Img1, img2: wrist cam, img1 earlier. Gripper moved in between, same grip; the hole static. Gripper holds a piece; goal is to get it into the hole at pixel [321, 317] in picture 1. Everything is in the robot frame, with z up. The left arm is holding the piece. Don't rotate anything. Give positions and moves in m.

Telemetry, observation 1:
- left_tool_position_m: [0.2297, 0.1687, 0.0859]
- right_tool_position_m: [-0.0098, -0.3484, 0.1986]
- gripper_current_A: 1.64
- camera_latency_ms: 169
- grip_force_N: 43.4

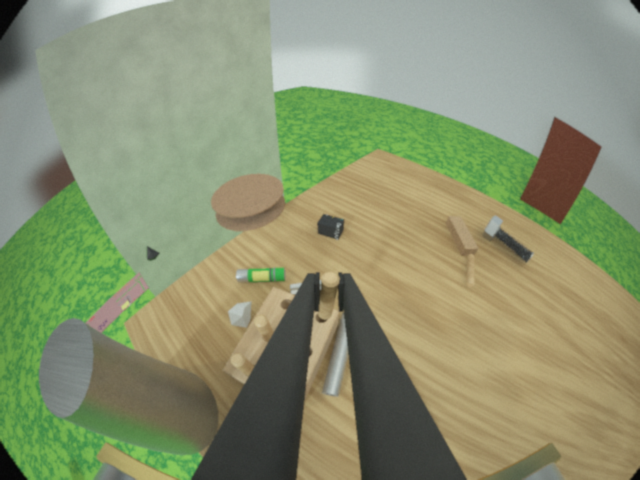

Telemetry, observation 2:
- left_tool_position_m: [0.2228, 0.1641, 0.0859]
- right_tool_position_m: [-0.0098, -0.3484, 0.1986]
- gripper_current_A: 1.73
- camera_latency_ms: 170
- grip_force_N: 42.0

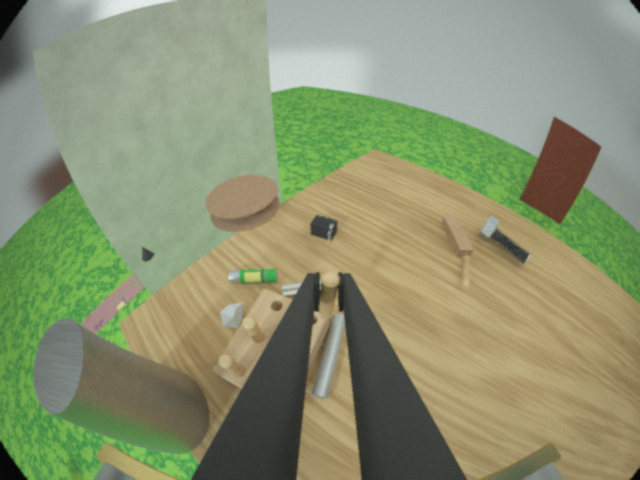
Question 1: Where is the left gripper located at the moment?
[0.2228, 0.1641, 0.0859]
